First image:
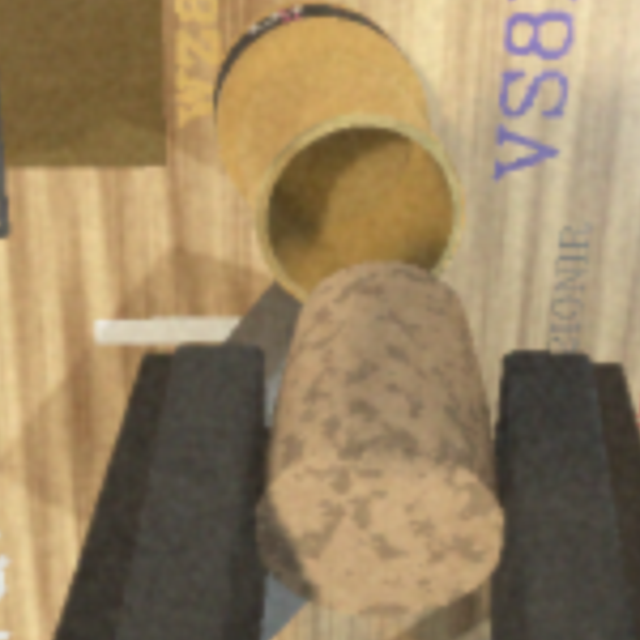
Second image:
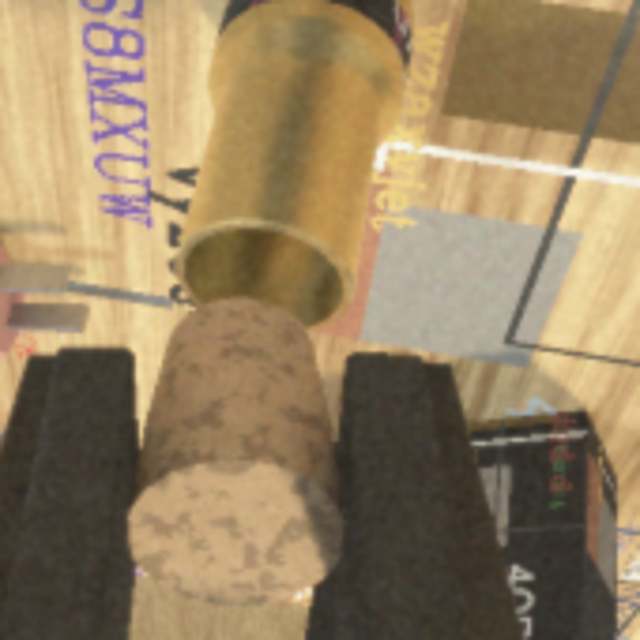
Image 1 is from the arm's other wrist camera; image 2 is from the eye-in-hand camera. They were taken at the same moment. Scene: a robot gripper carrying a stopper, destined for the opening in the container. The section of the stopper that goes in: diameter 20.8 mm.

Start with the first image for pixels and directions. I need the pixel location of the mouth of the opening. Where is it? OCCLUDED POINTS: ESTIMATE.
[361, 218]

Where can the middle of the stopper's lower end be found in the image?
[383, 330]

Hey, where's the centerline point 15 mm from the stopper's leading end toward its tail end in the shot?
[381, 430]

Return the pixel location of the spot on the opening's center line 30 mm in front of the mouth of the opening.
[406, 326]

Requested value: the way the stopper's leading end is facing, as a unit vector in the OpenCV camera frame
[0.01, -0.66, 0.75]

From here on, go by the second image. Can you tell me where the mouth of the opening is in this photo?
[263, 282]

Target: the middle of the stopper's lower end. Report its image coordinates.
[240, 356]

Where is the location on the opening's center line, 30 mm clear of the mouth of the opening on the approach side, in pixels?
[219, 481]

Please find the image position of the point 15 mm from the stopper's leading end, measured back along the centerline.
[238, 444]

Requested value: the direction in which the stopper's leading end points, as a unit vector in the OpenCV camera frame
[0.01, -0.66, 0.75]

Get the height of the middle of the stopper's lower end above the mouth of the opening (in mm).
16.4 mm

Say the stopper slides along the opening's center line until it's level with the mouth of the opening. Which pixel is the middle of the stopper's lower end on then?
[263, 251]

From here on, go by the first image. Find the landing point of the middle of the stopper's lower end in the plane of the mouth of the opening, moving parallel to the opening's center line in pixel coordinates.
[361, 272]

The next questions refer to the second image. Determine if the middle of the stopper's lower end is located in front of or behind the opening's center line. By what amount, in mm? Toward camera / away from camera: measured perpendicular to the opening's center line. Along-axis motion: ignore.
in front, 6.3 mm

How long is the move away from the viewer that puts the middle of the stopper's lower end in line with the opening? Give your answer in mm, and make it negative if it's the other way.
+6.3

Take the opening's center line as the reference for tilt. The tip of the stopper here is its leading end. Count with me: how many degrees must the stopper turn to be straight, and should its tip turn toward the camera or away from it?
16 degrees, toward the camera.

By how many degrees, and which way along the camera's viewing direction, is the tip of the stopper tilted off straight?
16° away from the camera

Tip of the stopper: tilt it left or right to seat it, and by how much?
Right by 7°

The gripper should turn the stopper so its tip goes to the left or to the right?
So the tip goes to the right.
